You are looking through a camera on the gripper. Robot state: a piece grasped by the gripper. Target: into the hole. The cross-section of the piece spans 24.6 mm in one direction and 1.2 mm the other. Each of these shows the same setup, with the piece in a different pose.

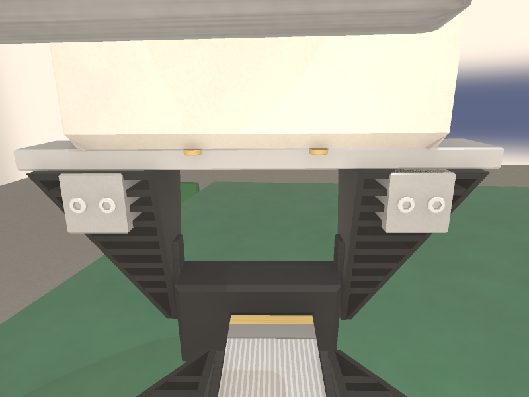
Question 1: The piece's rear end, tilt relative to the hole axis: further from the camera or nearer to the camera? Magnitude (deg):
0 degrees
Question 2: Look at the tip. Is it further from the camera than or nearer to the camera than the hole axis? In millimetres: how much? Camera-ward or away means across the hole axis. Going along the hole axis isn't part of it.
0 mm
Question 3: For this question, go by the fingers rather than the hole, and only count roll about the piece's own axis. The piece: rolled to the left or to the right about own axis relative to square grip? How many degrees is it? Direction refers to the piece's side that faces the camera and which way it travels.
0 degrees

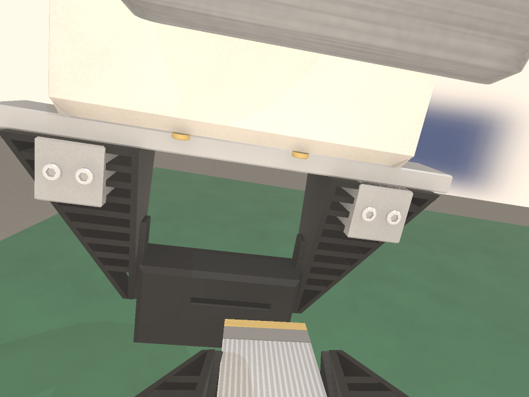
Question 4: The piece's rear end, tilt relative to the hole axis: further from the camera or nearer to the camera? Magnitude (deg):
9 degrees nearer
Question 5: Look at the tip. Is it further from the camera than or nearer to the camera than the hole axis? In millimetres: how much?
3 mm further
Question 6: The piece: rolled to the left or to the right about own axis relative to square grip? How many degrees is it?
5 degrees right

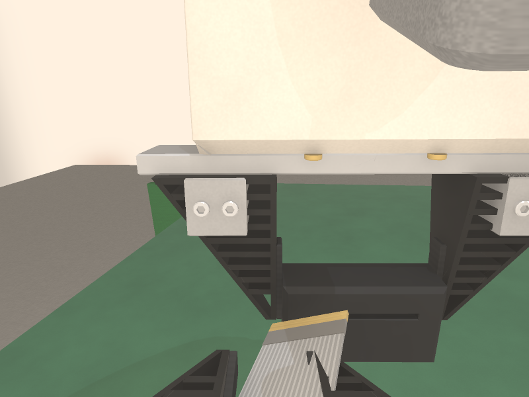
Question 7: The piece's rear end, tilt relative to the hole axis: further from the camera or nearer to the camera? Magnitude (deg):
6 degrees nearer
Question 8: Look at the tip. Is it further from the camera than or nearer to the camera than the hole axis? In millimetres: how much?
8 mm nearer
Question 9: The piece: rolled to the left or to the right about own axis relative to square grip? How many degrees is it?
23 degrees left

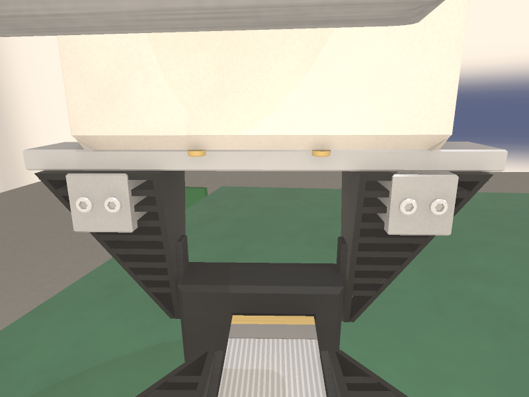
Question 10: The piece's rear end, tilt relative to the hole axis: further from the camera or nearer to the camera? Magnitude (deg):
0 degrees
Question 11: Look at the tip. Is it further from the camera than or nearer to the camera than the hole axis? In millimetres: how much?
0 mm
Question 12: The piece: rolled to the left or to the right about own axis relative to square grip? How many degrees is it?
0 degrees

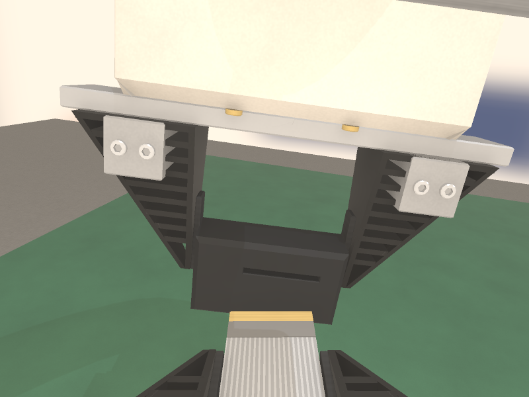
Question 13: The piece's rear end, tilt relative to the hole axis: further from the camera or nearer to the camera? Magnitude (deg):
3 degrees further
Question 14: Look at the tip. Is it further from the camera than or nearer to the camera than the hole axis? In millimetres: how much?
5 mm further
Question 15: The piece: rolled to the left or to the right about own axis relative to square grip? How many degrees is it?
0 degrees
